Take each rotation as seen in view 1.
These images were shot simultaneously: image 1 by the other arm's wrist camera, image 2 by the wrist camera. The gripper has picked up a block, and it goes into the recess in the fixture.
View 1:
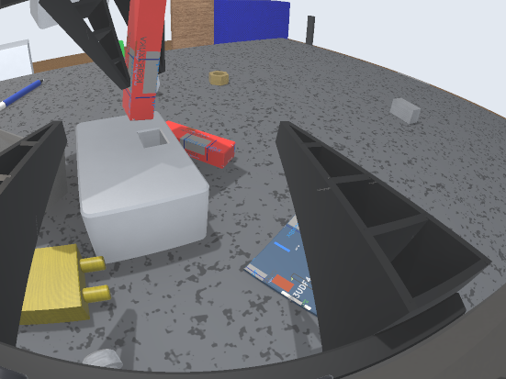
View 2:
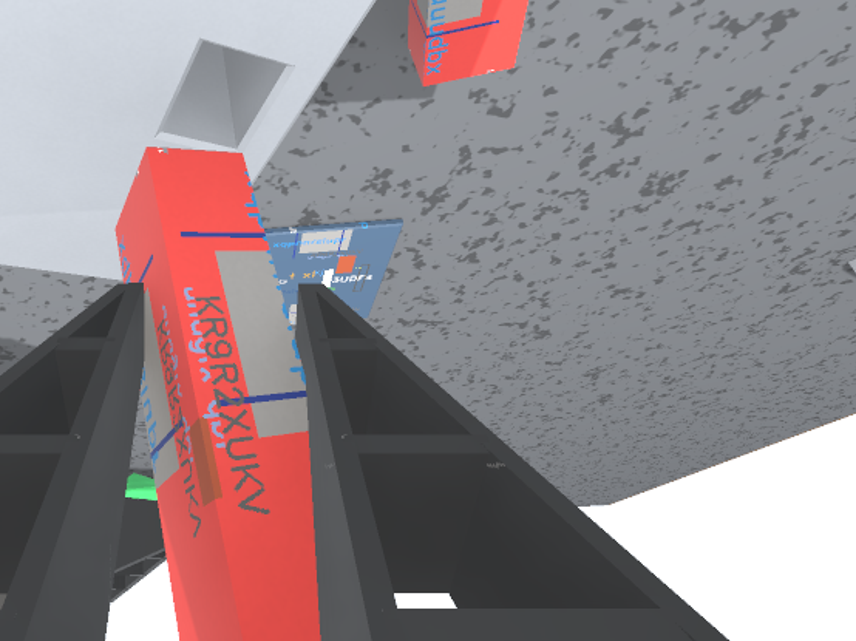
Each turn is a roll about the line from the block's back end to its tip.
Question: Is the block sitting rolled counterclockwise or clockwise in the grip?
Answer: clockwise
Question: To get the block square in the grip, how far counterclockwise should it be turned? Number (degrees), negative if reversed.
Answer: +21
